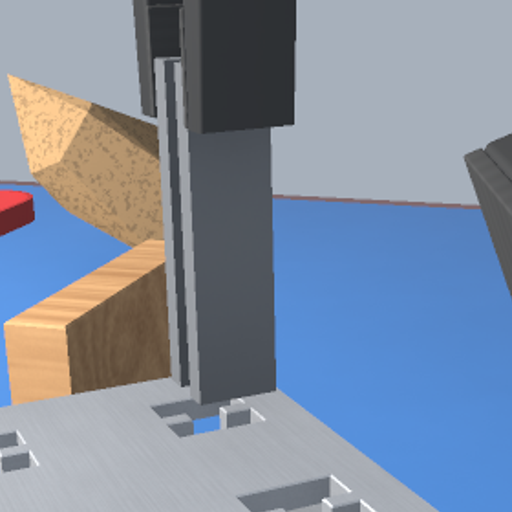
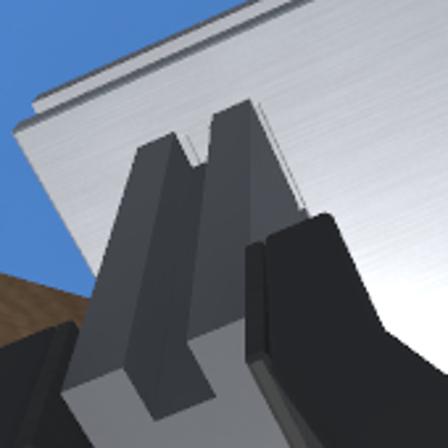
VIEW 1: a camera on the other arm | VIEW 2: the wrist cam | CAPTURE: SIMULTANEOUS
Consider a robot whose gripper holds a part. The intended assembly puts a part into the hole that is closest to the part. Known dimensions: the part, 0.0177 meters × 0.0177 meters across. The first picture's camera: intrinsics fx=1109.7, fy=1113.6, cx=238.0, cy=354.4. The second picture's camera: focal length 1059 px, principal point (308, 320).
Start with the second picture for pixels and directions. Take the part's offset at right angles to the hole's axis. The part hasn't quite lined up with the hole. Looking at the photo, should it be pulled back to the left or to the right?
It should be pulled back to the right.
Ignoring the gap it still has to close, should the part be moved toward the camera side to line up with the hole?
No
